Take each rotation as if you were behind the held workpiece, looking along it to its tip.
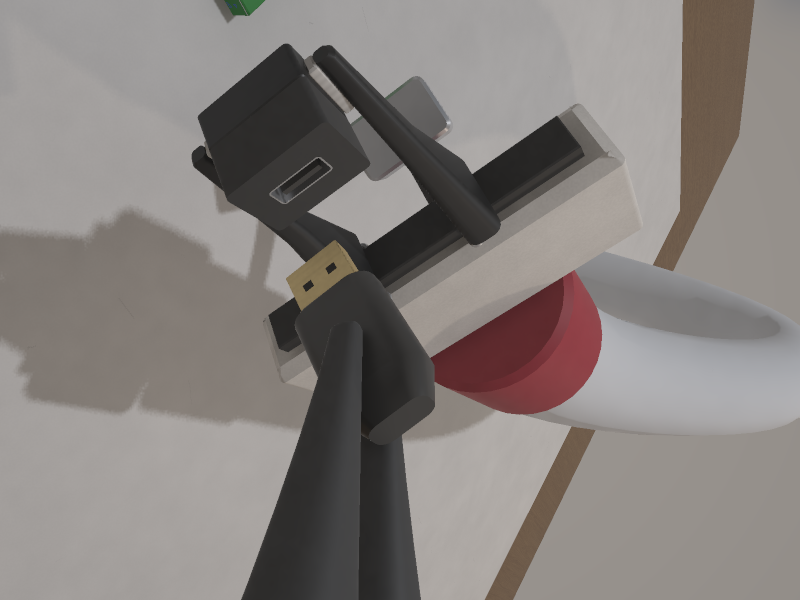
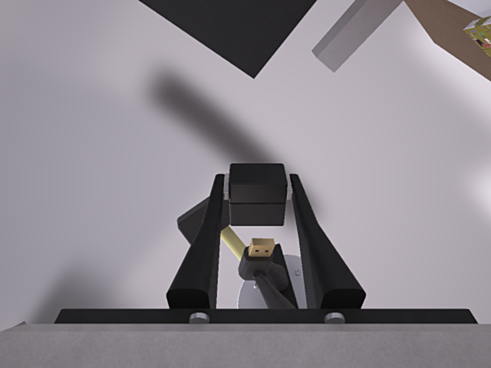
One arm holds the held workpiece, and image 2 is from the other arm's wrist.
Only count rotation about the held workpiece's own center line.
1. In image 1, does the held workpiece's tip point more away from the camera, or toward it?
Away
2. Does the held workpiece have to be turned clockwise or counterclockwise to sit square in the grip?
Clockwise
